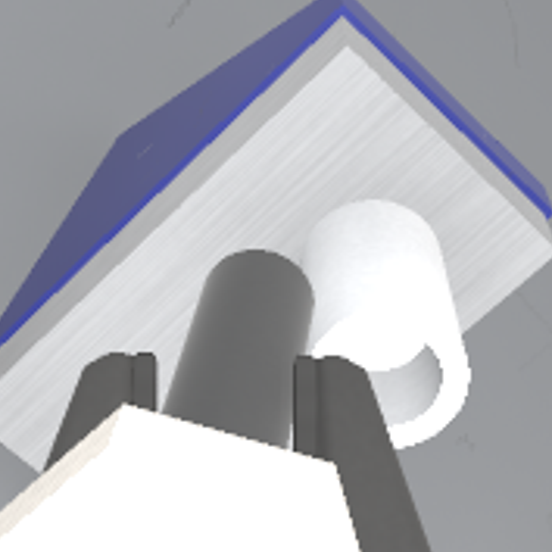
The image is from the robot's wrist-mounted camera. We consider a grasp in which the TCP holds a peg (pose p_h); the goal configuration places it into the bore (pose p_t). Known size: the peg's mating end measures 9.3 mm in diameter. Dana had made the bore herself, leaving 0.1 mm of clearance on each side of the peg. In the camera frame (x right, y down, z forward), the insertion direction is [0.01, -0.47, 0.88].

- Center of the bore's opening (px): (387, 379)
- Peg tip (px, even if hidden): (258, 298)
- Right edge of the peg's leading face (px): (309, 296)
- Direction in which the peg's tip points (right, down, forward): [0.13, -0.46, 0.88]
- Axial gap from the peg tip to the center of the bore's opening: 3.2 mm
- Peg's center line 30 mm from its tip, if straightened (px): (260, 499)
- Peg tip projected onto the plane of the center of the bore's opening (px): (258, 281)

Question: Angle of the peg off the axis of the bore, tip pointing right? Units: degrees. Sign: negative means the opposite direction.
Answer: 7

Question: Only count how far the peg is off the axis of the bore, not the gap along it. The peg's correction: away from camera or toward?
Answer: Away from the camera.

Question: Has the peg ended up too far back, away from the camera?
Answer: No
